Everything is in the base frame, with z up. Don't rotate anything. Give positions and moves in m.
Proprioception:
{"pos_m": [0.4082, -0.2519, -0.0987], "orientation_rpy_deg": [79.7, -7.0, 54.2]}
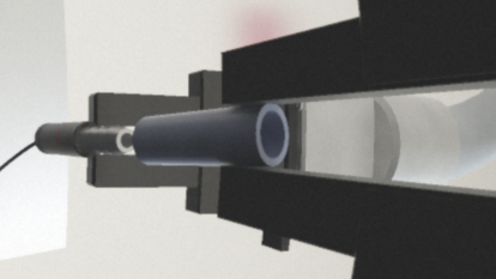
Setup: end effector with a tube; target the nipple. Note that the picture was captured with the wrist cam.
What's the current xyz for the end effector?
[0.4082, -0.2519, -0.0987]

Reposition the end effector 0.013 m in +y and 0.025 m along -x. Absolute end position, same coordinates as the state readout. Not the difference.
[0.3832, -0.2389, -0.0987]
